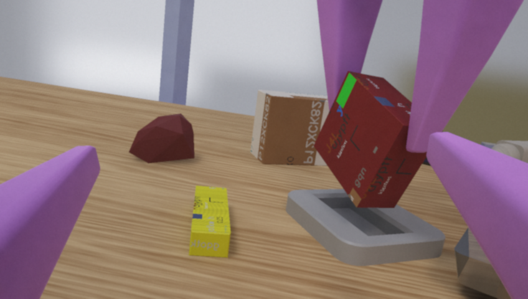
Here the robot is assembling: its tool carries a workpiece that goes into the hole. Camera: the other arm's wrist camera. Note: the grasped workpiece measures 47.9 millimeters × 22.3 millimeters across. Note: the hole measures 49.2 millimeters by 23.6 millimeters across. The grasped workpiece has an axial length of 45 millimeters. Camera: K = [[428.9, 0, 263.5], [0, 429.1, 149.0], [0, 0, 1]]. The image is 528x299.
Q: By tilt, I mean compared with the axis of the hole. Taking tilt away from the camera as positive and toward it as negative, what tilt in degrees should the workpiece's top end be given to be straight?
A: +14°

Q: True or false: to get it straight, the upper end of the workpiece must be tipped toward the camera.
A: False

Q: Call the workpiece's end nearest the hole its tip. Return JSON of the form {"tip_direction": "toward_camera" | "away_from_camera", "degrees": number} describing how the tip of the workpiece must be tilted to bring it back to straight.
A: {"tip_direction": "toward_camera", "degrees": 14}

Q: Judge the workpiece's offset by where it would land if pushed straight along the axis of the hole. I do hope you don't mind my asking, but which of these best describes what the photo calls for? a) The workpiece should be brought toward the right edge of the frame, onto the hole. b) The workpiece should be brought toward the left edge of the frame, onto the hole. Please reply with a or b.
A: a

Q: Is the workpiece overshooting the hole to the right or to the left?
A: left

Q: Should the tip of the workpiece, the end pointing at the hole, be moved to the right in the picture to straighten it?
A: Yes

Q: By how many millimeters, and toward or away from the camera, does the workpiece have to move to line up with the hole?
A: 5 mm away from the camera.

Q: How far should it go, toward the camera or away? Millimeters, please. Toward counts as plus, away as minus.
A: -5 mm

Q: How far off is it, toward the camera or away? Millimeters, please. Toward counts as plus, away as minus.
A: +5 mm
